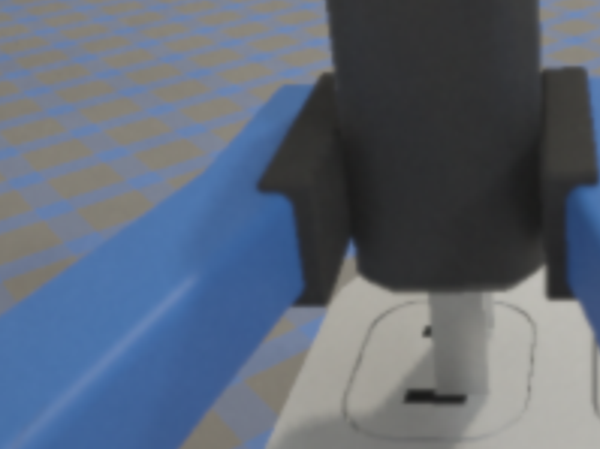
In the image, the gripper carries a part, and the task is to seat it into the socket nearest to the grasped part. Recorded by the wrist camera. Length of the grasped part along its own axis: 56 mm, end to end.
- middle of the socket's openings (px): (443, 362)
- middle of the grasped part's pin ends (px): (467, 358)
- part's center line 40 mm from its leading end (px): (447, 60)
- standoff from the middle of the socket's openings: 0.3 mm
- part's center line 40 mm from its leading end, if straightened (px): (449, 58)
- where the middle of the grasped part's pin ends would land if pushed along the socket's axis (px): (467, 360)
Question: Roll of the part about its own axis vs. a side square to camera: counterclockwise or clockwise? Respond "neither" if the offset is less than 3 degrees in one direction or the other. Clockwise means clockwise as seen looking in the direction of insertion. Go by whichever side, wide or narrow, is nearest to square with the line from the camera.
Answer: clockwise
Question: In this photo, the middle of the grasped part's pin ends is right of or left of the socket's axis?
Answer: right
